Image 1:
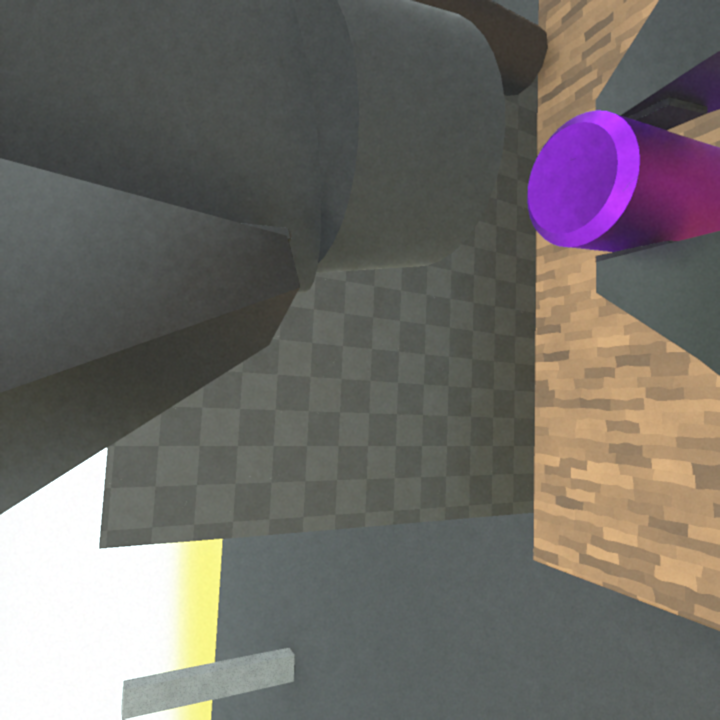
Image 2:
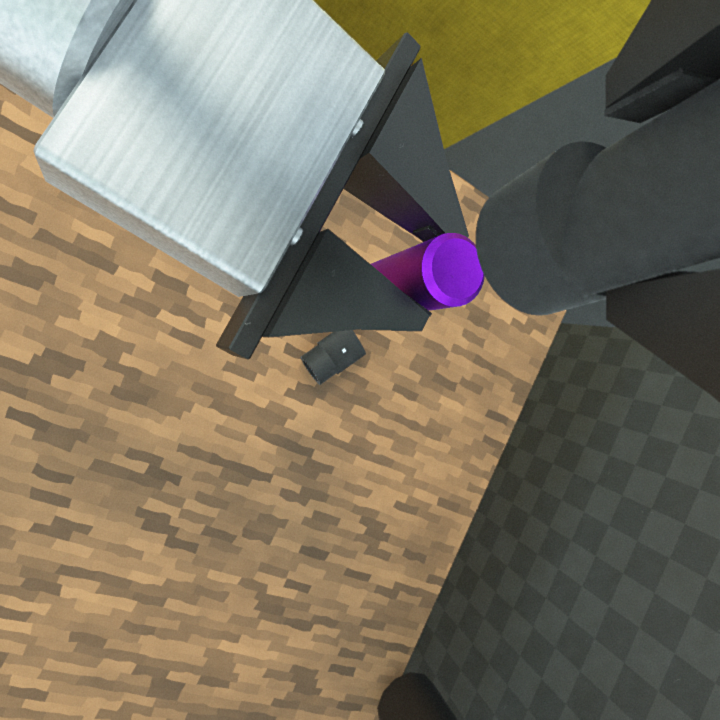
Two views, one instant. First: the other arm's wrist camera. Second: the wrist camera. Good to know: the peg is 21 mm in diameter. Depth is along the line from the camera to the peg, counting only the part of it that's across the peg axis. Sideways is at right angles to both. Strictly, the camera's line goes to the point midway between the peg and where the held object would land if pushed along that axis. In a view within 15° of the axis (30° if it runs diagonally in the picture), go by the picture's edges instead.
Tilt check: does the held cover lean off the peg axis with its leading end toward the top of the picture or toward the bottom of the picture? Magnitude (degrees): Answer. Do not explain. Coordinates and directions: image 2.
down, 7°

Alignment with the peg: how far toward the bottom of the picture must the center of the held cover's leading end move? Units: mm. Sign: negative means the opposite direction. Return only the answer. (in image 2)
0

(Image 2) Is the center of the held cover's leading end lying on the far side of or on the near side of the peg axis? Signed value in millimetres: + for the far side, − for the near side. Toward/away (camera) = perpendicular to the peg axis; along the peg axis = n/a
0

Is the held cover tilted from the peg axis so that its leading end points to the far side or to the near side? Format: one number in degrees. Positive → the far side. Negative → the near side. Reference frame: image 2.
-2

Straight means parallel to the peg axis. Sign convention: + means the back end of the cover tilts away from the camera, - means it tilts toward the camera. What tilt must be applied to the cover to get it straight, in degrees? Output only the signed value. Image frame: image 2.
-2

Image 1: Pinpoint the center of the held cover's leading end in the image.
(417, 149)

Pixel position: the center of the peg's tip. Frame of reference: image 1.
(568, 179)

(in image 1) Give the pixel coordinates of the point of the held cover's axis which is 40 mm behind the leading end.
(74, 117)

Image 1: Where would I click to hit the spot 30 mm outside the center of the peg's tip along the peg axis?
(414, 147)

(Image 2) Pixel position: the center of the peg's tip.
(458, 268)

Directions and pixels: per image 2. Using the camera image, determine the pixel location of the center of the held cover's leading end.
(531, 249)

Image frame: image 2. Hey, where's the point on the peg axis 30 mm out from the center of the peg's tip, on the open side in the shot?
(532, 248)

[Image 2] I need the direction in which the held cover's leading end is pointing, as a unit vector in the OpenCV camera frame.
[-0.37, 0.11, 0.92]

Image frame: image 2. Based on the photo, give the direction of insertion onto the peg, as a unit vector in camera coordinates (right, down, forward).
[-0.37, -0.02, 0.93]

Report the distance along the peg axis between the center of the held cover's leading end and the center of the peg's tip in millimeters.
29 mm

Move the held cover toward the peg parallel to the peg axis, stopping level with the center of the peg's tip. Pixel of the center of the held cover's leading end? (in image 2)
(459, 268)

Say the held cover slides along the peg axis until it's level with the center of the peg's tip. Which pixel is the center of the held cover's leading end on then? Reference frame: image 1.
(567, 180)
